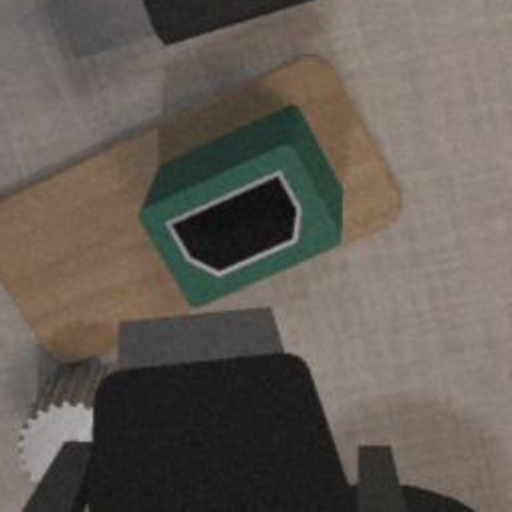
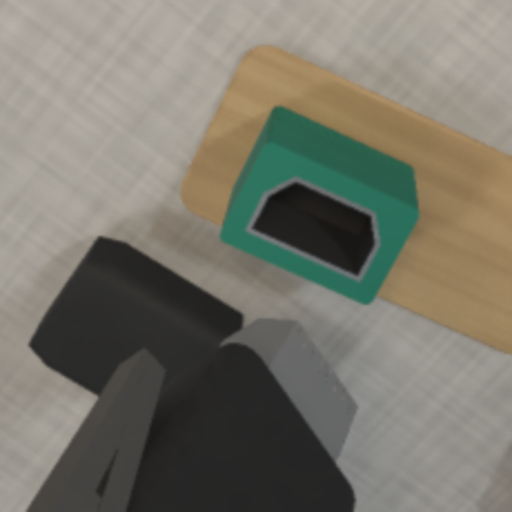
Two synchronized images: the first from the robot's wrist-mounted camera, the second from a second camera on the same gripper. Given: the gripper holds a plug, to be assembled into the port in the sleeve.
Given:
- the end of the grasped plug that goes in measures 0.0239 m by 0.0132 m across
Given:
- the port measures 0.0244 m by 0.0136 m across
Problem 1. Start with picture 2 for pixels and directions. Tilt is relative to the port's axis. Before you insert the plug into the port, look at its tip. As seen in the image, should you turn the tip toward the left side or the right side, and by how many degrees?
The left side, 13 degrees

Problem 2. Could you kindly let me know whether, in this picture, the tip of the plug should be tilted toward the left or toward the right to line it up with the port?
The tip should be tilted toward the left.

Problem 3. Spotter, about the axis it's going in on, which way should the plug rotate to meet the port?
Counterclockwise

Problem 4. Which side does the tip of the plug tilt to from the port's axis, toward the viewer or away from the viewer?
Away

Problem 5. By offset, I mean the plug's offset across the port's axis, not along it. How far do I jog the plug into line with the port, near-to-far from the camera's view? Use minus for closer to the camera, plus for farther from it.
-4 mm

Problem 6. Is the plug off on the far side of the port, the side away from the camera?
Yes
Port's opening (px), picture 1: (240, 228)
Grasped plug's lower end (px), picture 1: (196, 352)
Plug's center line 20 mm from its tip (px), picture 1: (206, 421)
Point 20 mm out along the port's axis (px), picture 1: (228, 280)
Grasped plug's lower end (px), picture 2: (297, 381)
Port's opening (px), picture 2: (319, 225)
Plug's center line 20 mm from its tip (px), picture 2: (258, 451)
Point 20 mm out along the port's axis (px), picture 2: (314, 275)
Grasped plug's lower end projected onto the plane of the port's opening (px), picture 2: (311, 241)
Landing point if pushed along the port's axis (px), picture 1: (231, 212)

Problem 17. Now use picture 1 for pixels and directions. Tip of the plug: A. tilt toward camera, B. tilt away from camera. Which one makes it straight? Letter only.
A

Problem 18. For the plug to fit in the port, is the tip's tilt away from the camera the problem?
Yes

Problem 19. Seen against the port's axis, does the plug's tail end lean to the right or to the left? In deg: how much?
10° right

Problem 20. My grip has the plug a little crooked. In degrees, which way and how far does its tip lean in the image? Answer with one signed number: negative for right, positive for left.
10°

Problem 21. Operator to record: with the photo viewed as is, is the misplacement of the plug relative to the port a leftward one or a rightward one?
Leftward

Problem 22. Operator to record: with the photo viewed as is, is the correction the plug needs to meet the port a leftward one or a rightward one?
Rightward
